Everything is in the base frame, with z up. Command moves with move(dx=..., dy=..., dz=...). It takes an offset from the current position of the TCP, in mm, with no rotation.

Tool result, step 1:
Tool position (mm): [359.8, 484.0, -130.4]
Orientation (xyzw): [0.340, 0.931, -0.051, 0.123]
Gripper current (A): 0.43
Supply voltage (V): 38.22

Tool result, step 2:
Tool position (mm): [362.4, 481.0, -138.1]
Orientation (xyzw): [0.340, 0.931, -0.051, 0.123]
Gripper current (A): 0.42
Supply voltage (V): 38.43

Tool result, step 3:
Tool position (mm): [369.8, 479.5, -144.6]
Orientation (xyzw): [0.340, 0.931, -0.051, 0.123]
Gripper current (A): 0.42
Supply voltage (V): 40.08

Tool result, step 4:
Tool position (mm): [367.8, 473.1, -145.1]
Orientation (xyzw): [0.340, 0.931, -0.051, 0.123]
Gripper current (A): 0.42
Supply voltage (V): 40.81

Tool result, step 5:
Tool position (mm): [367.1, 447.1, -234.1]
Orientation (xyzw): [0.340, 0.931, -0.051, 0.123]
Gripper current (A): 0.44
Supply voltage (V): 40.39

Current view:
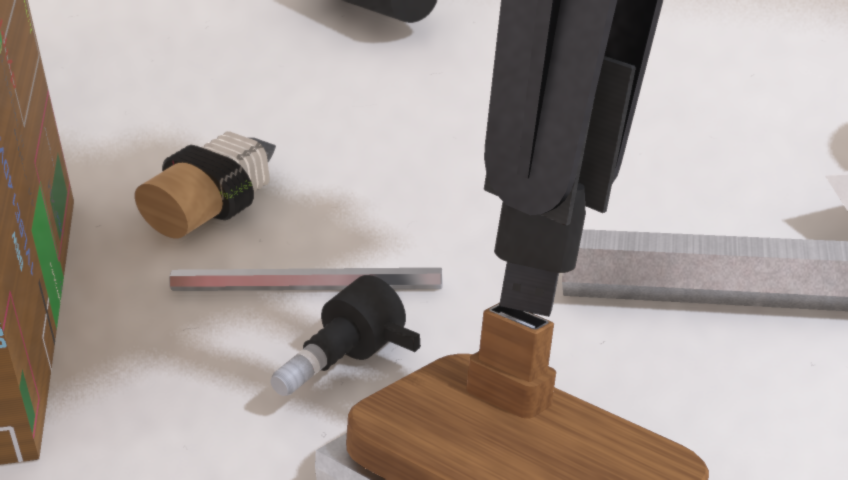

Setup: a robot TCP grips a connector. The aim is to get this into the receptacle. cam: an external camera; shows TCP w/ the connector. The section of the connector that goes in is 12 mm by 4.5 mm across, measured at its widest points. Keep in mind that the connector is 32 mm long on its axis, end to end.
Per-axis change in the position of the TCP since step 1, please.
[7.3, -36.9, -103.7]
